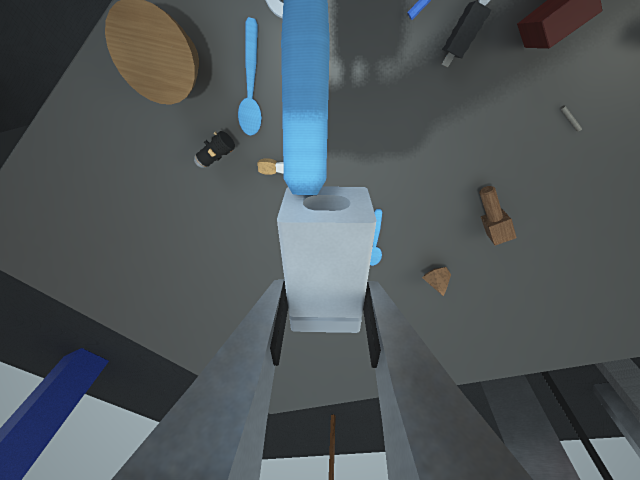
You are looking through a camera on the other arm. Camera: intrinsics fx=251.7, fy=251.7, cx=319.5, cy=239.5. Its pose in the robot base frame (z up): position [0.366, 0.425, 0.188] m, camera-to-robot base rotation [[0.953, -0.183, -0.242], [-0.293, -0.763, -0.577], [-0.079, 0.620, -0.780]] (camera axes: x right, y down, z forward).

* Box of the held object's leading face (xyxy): [292, 193, 317, 195]
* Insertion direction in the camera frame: [0.01, 0.80, 0.60]
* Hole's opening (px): [326, 202]

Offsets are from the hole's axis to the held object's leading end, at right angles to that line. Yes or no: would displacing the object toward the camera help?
Yes
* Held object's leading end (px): [304, 194]

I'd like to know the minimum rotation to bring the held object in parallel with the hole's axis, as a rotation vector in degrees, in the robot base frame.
[20, -6, 0]
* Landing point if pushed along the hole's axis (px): [305, 197]

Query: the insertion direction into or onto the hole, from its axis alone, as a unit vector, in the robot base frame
[-0.29, -0.96, 0.03]

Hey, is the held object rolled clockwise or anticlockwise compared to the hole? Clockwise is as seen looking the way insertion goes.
Clockwise
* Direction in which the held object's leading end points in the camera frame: [-0.02, 0.96, 0.27]

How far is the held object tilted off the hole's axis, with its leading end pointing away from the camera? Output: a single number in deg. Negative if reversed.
-21.1
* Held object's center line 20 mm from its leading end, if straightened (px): [301, 113]

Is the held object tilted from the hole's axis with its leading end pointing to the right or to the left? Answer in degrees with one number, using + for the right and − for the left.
-1.9

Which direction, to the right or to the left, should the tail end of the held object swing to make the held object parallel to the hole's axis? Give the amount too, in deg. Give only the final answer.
1.9° left

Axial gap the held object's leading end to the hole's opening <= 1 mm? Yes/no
Yes
